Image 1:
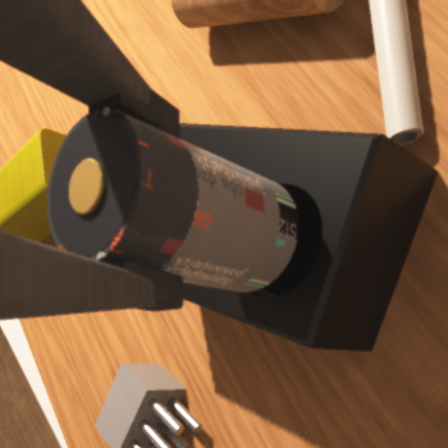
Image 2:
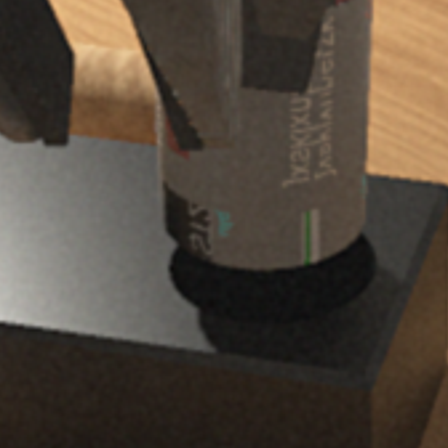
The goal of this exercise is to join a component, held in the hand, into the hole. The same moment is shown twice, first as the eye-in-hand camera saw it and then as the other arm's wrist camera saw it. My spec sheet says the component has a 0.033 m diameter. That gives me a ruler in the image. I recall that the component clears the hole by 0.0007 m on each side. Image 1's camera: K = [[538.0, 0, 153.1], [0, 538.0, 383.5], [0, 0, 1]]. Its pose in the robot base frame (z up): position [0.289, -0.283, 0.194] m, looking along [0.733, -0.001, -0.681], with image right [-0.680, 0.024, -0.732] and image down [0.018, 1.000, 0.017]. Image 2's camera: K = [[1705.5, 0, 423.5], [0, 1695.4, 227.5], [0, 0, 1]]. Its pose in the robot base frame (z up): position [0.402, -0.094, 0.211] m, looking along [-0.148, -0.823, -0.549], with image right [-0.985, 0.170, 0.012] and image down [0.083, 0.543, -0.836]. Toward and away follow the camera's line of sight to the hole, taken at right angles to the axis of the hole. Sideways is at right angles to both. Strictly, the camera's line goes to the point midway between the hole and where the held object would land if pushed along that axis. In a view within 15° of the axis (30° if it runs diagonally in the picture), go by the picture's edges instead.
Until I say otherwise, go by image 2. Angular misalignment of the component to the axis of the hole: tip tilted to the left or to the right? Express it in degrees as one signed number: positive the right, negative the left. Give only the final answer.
-2
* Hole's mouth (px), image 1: [272, 241]
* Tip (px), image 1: [249, 236]
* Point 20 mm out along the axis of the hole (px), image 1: [231, 229]
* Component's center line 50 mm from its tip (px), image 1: [125, 199]
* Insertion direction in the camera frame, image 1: [0.73, -0.02, 0.68]
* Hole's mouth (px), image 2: [273, 262]
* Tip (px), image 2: [263, 213]
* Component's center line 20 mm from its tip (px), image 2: [263, 105]
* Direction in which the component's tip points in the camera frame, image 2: [-0.05, 0.84, 0.54]
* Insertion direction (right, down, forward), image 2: [-0.01, 0.84, 0.55]
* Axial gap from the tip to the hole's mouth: 10 mm
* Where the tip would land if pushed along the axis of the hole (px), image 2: [265, 263]
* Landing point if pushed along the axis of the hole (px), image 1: [269, 242]
